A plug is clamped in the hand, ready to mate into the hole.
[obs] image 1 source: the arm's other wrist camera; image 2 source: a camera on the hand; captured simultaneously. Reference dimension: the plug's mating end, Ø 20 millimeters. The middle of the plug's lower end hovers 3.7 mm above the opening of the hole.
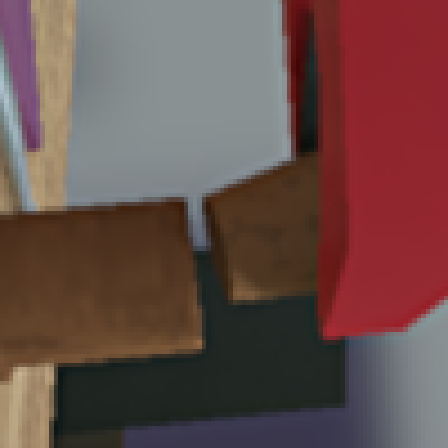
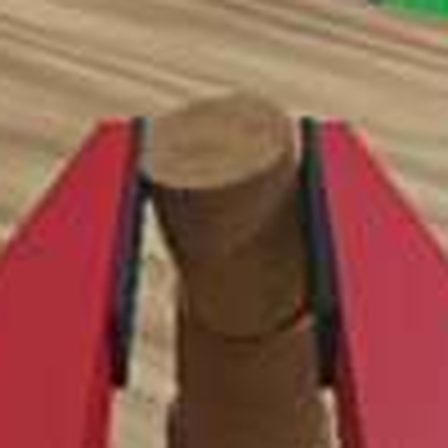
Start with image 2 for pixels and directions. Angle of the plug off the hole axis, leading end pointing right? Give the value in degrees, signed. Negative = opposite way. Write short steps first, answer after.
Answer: Leading end at (250, 296)
20 mm back along its center line: (224, 185)
If it were straight, that would be at (252, 183)
The difference has a component of 27.5 px left
At about 7.4 px/mm, that's 27.5 / 7.4 = 3.7 mm
Its rear end leans asin(3.7 / 20) = 11° that way, so its leading end points right
Answer: 11
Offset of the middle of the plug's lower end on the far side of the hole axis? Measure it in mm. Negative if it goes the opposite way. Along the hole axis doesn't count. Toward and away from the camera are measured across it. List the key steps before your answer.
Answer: Image 2: leading end at (250, 296), hole at (250, 286)
Image 1: leading end at (217, 248), hole at (193, 273)
Let g be the gap along the axis, d the offset away from image 2's camera, and s the offset to the right in image 2
s ≈ 0.1 mm
In image 2 it looks -1.5 mm out along the axis: 0.75 g + 0.66 d = -1.5
In image 1 it looks 3.8 mm out along the axis: 1.0 g - 0.02 d + 0.01 s = 3.8
Solving: g = 3.7 mm, d = -6.4 mm
Answer: -6.4
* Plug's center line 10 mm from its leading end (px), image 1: (282, 231)
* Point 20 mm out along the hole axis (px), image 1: (325, 260)
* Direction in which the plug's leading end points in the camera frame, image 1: [-0.96, 0.26, -0.14]
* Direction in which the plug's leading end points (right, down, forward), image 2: [0.19, 0.87, 0.45]
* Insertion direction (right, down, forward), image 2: [0.00, 0.89, 0.46]
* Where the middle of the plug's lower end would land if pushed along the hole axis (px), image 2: (250, 316)
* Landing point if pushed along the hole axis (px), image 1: (192, 251)
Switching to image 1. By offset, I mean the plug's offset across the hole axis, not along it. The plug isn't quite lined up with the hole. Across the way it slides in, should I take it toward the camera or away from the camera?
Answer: away
